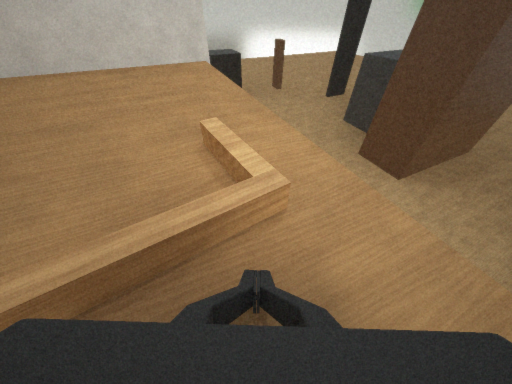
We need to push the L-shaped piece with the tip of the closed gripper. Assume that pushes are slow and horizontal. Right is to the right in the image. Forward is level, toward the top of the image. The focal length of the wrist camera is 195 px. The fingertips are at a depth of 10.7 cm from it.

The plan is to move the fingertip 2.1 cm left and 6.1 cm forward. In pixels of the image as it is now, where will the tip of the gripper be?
(230, 199)

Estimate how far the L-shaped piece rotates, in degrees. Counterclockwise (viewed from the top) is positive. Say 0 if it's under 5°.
9
